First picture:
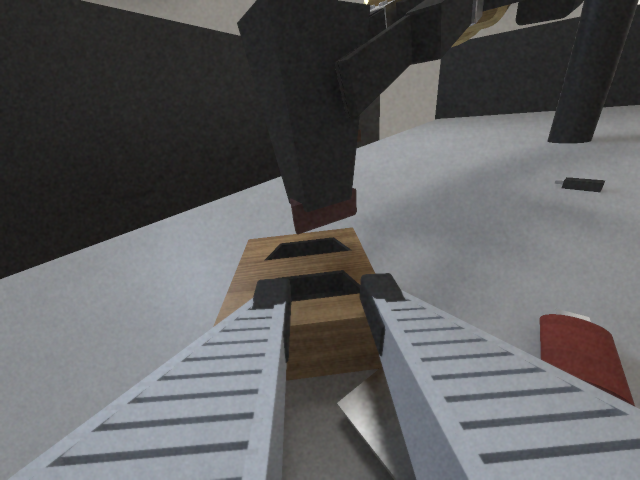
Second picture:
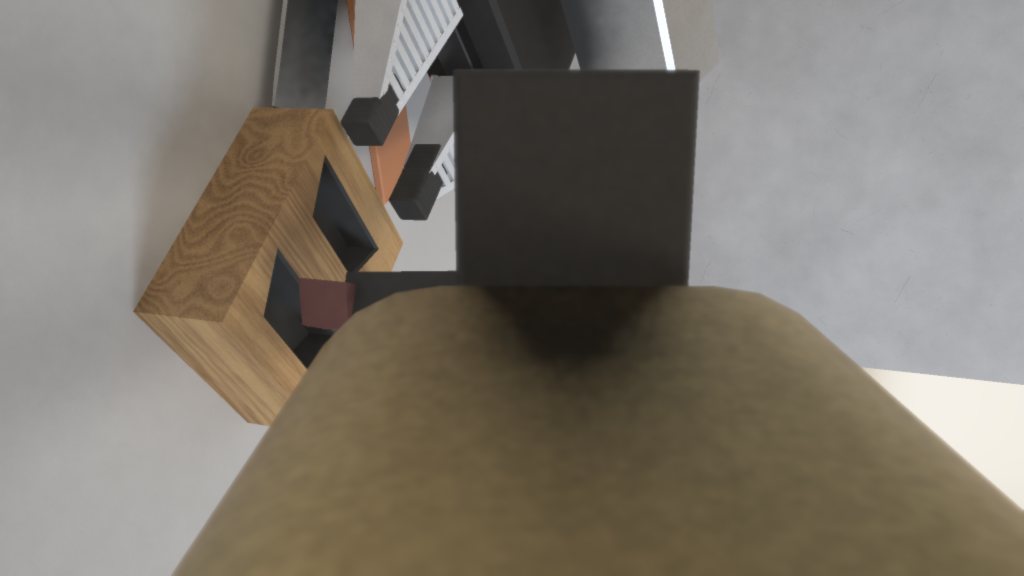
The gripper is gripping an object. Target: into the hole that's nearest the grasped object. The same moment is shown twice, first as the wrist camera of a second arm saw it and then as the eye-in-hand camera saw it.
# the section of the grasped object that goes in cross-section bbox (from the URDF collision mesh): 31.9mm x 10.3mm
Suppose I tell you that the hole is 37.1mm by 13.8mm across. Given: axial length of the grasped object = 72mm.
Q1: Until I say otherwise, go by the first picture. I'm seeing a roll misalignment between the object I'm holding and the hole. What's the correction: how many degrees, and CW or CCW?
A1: 28.4° CW
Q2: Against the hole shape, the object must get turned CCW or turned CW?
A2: CW
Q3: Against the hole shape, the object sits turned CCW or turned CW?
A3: CCW
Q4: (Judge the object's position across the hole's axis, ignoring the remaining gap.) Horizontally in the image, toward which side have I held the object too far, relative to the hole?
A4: The right.
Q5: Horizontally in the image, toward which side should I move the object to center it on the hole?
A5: The left.
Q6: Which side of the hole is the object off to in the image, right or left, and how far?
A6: Right, 8 mm
